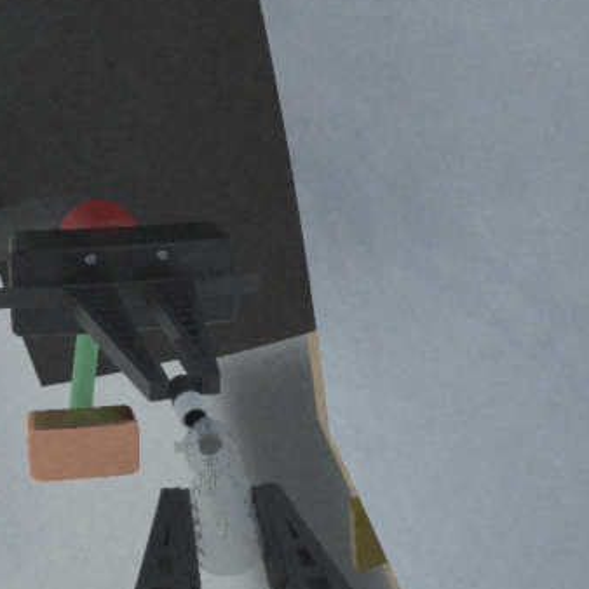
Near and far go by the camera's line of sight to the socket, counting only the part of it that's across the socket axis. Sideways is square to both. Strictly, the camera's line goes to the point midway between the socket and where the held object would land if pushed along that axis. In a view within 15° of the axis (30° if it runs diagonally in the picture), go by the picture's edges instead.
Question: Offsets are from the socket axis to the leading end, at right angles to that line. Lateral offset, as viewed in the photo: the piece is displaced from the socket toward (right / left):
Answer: Right
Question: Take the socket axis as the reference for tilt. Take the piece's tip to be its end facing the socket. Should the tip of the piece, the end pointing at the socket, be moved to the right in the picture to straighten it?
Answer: No
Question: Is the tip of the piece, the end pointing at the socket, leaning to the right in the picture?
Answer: Yes
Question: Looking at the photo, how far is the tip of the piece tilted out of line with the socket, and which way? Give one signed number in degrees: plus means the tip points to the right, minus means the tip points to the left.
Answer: 7°
